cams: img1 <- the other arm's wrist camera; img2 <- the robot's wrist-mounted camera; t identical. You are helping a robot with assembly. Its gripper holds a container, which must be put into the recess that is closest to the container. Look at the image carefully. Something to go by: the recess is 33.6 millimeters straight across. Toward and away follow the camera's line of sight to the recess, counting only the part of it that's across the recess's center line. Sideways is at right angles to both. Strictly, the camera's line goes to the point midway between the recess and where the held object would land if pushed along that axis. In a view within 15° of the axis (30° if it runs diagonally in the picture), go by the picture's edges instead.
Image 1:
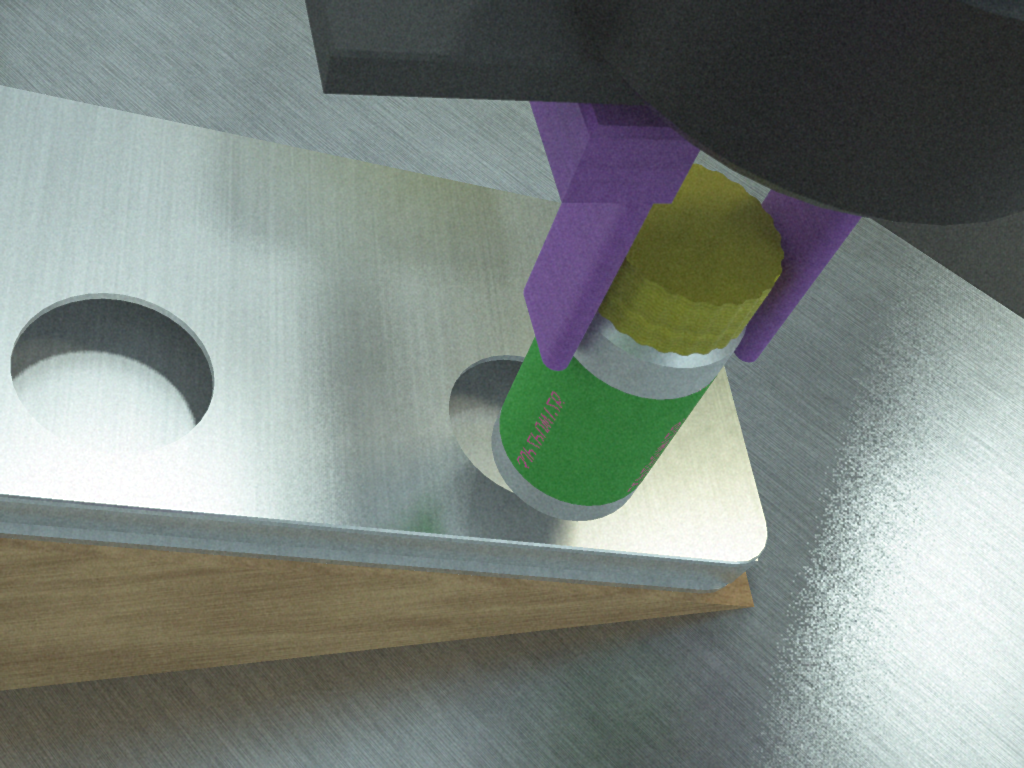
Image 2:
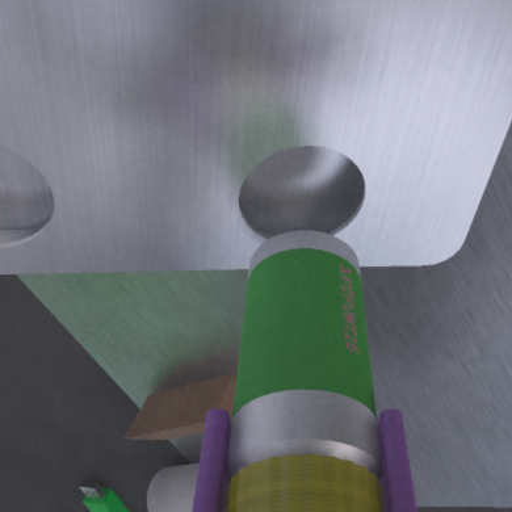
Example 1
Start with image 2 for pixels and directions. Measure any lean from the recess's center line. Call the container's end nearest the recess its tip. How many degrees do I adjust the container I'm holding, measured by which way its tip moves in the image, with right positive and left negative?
-8°

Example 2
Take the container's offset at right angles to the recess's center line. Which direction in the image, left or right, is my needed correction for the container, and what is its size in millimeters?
Right, 2.9 mm

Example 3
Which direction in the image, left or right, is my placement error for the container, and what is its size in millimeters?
Left, 2.9 mm

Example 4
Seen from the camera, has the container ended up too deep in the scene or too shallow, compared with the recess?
Too deep
